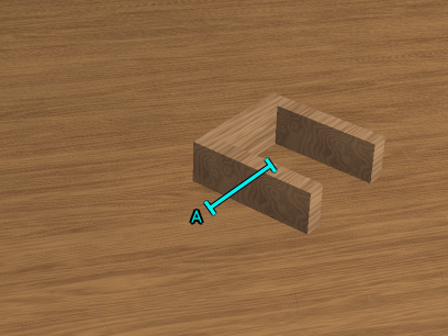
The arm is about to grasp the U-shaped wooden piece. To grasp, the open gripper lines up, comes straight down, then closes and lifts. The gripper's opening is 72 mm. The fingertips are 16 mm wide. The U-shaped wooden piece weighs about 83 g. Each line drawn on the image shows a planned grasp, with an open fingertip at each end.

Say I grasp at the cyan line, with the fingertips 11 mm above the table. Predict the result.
It's held firmly, and lifts cleanly.
